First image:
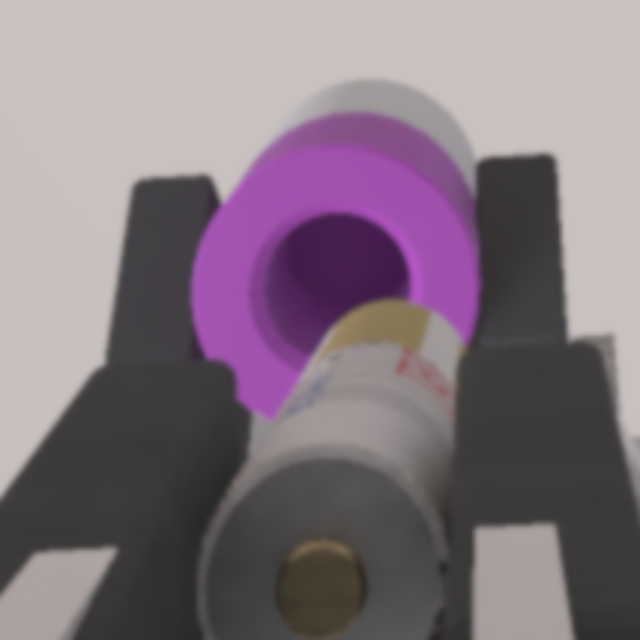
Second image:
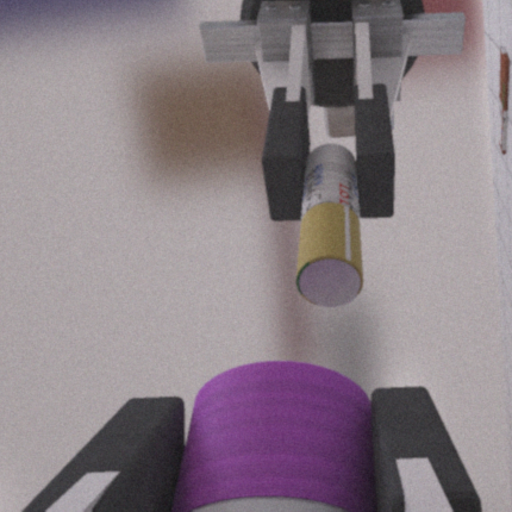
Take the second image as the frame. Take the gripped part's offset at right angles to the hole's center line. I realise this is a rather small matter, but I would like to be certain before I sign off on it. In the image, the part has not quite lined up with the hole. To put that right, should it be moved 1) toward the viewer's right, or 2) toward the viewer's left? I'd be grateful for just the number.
2
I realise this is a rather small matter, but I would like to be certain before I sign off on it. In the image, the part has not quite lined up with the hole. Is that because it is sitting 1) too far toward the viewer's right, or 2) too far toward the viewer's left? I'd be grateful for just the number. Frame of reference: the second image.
1
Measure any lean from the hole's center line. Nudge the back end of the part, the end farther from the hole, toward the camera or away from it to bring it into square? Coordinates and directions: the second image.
Toward the camera
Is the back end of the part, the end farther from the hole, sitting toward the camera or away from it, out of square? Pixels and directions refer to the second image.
Away from it
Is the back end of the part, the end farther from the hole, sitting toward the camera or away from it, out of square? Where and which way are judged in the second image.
Away from it
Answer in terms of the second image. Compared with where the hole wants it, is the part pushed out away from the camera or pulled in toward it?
Pulled in
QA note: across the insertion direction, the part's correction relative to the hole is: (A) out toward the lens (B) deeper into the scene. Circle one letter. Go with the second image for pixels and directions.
B
